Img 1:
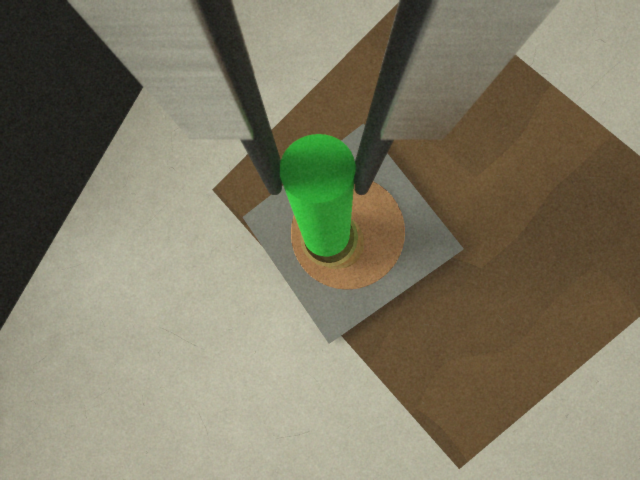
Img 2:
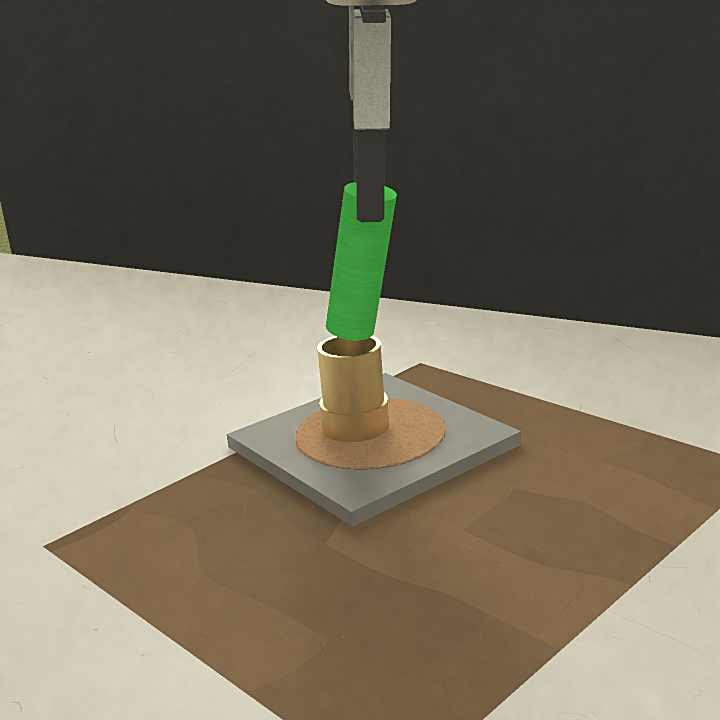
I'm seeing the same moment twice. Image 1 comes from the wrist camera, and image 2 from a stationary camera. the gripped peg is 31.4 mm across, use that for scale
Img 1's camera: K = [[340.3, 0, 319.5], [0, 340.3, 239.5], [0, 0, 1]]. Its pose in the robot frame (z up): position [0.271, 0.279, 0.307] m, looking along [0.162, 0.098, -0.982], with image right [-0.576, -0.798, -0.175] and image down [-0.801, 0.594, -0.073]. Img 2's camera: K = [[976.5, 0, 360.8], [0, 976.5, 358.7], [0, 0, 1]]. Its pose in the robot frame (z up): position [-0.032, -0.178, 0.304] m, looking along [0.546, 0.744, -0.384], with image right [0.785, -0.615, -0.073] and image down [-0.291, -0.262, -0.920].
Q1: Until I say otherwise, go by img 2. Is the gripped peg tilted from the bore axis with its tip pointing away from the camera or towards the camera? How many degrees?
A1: 6.7 deg away
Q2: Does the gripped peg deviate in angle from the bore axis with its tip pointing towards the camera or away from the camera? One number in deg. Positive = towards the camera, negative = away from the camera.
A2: -6.7
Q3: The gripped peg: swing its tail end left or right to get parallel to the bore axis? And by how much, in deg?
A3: 11.8 deg left
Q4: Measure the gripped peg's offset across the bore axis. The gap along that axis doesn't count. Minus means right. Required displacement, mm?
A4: 1.6 mm
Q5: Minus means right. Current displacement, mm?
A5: -1.6 mm
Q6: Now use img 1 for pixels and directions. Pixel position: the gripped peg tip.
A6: (326, 233)
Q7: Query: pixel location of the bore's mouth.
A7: (328, 237)
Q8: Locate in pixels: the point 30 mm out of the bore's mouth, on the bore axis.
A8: (321, 233)
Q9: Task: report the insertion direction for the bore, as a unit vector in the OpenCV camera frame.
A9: [0.18, 0.07, 0.98]
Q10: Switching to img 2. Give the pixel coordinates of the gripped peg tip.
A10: (350, 328)
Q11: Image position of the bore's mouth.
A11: (348, 345)
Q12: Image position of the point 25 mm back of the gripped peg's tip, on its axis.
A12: (355, 293)
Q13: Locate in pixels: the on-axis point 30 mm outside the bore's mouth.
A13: (345, 301)
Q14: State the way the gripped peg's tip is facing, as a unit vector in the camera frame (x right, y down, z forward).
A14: [-0.14, 0.87, 0.48]
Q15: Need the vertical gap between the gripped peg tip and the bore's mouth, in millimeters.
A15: 11.4
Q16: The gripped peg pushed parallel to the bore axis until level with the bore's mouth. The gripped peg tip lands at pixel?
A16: (351, 345)
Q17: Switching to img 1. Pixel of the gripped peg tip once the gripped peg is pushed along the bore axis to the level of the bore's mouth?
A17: (328, 235)
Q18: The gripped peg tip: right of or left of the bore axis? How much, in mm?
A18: 0.1 mm right
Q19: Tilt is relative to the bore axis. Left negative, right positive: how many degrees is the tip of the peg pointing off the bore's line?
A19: -6.5°
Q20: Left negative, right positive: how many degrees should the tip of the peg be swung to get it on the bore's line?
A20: 6.5°
